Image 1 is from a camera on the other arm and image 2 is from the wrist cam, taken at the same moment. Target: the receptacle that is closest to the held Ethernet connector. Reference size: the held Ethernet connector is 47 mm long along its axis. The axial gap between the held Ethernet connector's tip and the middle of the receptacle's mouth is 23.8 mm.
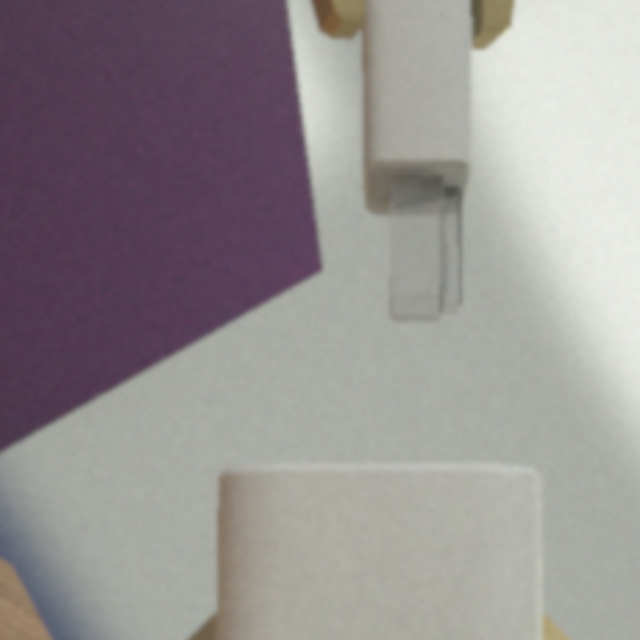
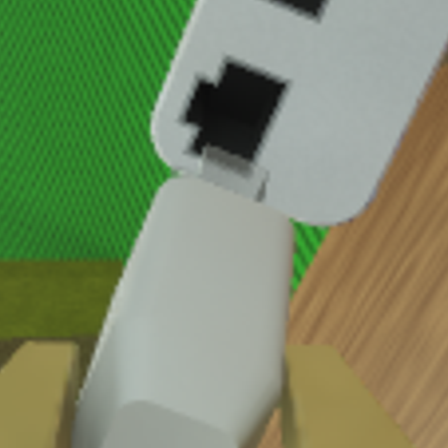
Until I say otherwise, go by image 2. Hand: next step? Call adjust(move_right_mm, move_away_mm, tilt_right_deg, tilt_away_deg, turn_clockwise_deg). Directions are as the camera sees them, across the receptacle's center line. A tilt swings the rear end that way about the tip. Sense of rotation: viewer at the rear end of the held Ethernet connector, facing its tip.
adjust(0.0, -0.2, 0, 0, 0)
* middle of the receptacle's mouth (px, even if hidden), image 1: (417, 498)
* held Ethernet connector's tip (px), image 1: (417, 309)
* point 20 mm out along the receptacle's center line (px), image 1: (417, 338)
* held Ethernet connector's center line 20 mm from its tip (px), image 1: (415, 154)
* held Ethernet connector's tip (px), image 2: (217, 203)
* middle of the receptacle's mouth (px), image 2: (237, 118)
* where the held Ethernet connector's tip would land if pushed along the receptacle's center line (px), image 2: (236, 119)
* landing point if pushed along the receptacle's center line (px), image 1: (417, 498)
